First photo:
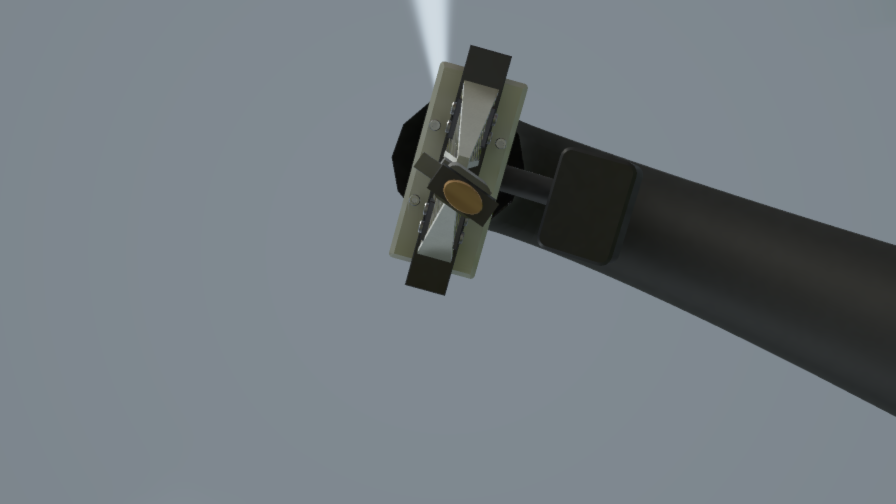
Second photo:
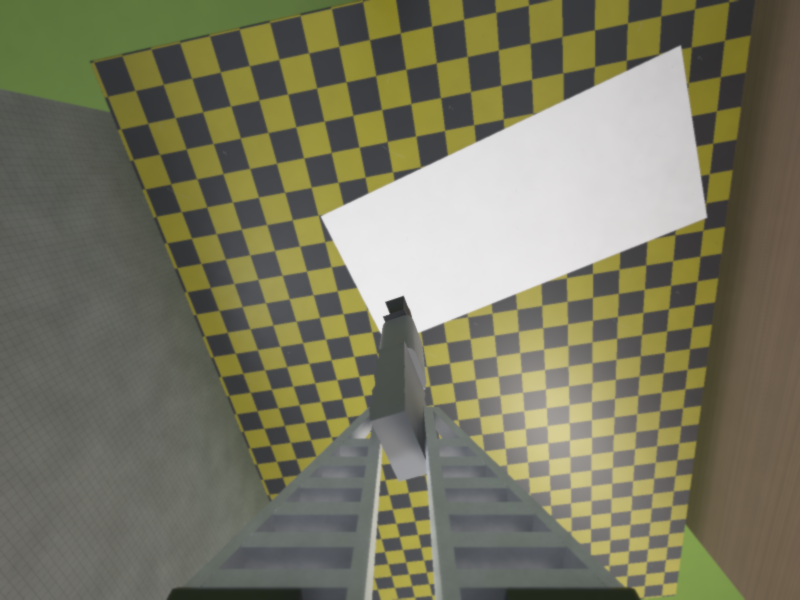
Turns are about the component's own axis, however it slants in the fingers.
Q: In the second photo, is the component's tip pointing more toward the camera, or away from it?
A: Away
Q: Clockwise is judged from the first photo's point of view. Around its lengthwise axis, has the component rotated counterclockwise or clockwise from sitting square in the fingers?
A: Clockwise
